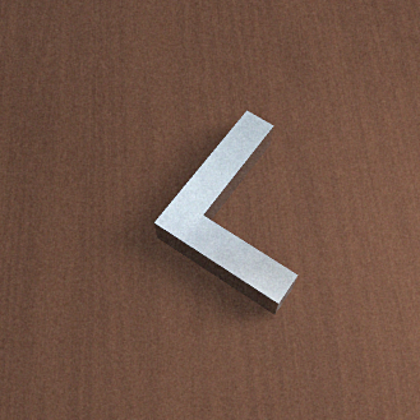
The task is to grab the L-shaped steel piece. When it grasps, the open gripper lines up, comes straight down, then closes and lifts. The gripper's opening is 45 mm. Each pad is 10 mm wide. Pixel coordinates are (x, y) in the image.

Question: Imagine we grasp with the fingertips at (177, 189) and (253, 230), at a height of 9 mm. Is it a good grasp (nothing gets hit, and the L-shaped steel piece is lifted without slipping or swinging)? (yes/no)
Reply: yes
